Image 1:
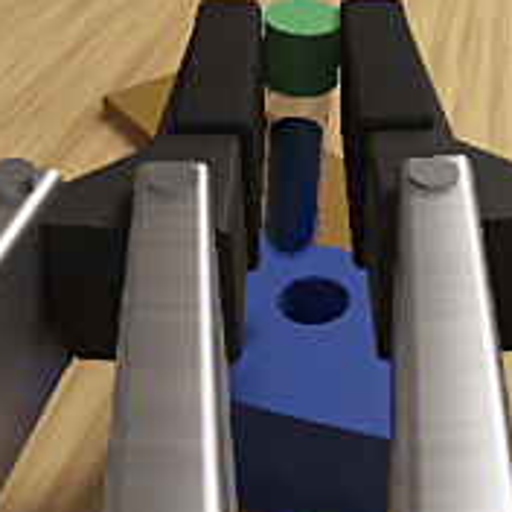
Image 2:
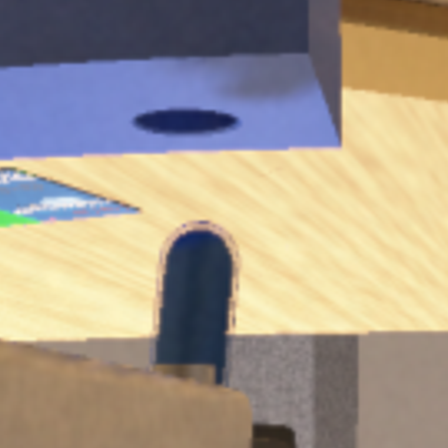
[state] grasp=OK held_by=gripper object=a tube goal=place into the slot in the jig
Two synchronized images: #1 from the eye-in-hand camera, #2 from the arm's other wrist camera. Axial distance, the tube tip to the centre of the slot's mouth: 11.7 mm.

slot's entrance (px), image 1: [312, 299]
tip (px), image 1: [288, 252]
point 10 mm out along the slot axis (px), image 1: [311, 252]
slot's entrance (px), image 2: [186, 122]
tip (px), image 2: [203, 222]
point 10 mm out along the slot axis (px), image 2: [185, 212]
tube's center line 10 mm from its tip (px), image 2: [194, 316]
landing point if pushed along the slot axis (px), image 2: [204, 115]
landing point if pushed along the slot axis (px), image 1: [290, 308]
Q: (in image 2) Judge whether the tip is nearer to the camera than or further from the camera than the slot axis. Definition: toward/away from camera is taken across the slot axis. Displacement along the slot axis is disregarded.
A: nearer
